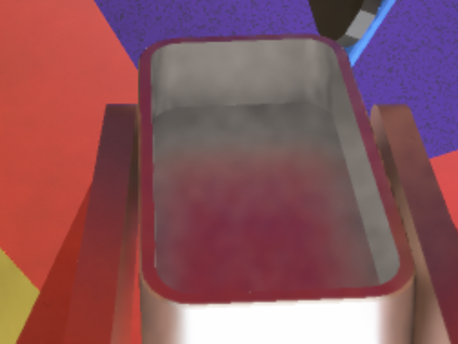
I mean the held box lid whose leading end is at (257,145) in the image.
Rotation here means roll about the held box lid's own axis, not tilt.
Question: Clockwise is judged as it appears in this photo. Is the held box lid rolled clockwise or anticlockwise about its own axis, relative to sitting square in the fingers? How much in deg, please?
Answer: Anticlockwise, 3°
